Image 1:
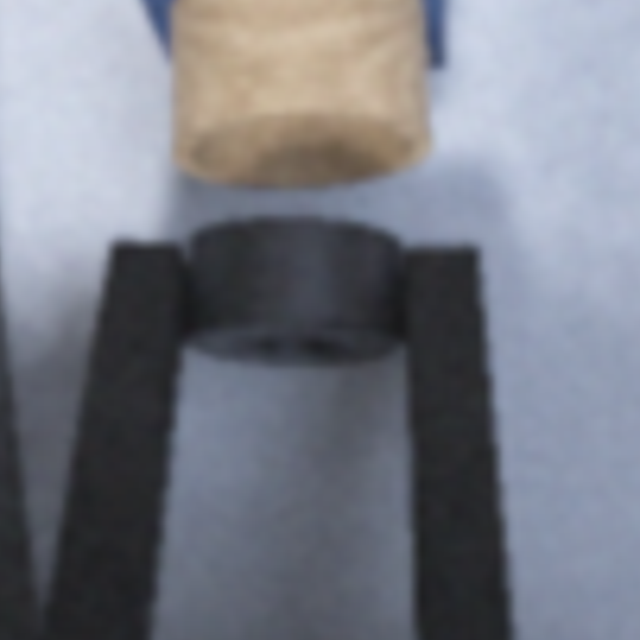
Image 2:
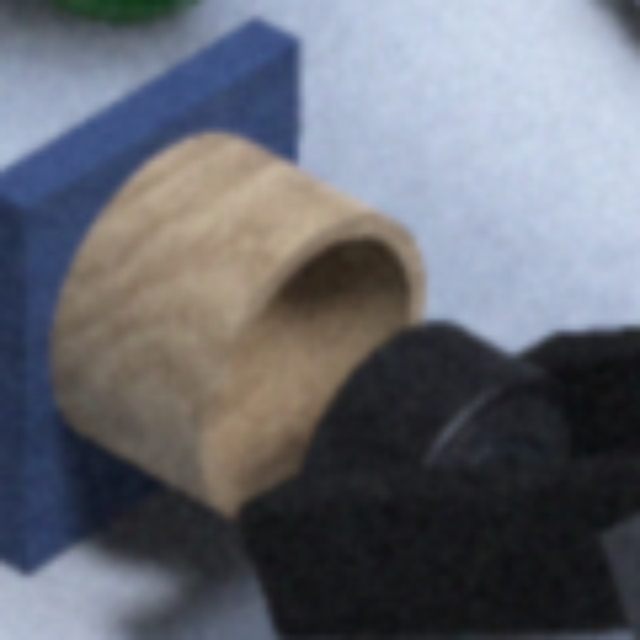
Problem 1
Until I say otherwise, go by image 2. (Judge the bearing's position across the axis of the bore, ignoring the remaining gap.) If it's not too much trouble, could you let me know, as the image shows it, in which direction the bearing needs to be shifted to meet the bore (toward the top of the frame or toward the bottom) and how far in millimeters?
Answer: Toward the top of the frame, 2.1 mm
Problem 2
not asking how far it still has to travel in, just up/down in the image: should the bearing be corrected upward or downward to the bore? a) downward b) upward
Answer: b
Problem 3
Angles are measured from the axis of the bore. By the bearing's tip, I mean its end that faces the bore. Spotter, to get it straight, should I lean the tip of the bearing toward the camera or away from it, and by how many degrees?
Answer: Toward the camera, 3°
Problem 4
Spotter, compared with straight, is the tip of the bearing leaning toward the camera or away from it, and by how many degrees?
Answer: Away from the camera, 3°
